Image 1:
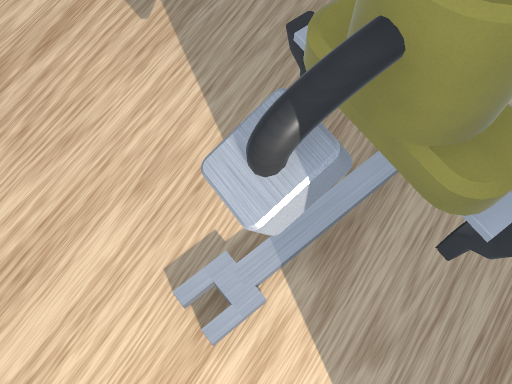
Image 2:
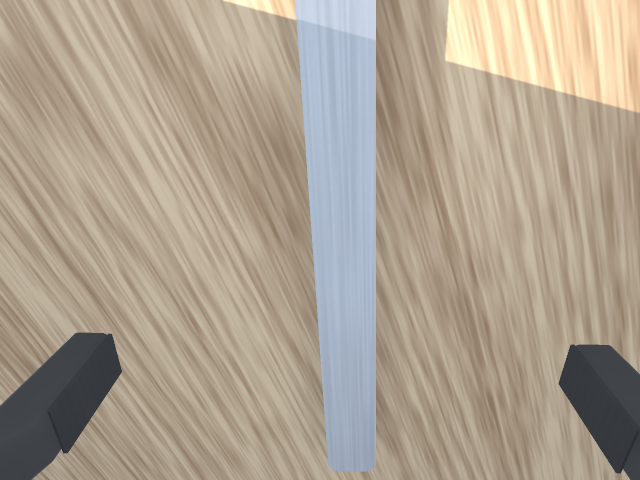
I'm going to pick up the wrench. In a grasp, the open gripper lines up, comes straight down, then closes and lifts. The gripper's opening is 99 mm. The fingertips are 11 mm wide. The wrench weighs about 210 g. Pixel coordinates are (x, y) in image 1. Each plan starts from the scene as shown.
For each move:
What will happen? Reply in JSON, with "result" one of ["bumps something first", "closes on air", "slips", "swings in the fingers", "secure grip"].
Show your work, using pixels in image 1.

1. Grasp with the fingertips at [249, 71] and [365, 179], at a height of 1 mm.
Way in: a finger hits the wrench at [361, 181].
Answer: {"result": "bumps something first"}

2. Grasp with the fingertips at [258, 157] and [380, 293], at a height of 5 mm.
Way in: clear.
The fingers overlap it by 4 mm from their tips.
Width at the pads: 14 mm
Once gripped, the pads press on it head-on.
Weight: about 210 g
Center of mass: [312, 222], 2 mm horizontally from the middle of where it's gripped
The pads can hold that.
Answer: {"result": "secure grip"}
